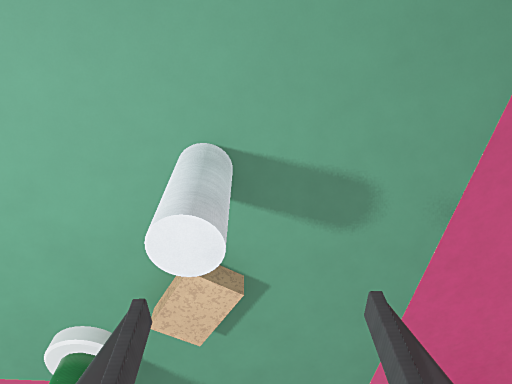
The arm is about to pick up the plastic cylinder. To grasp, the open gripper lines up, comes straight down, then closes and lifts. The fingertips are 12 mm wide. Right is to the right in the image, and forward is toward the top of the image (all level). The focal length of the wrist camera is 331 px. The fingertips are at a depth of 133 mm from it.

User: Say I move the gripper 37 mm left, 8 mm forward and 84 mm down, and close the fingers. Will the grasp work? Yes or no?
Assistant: No

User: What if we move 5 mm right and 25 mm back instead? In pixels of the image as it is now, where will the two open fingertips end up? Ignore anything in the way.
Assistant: (170, 349) and (367, 343)

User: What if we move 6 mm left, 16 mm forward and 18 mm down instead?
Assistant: (139, 249) and (344, 243)

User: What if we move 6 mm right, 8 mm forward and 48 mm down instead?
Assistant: (181, 224) and (350, 218)

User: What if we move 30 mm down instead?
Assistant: (165, 259) and (346, 253)
